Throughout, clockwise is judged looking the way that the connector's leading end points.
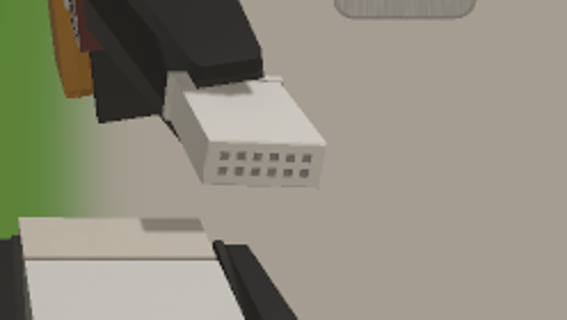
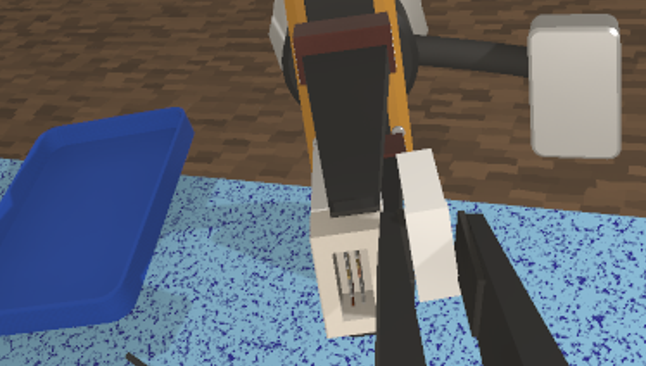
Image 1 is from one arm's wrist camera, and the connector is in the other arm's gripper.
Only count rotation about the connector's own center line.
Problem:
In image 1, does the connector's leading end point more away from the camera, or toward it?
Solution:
Toward

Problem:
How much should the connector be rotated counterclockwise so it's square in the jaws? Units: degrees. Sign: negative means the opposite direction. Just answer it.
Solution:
-12
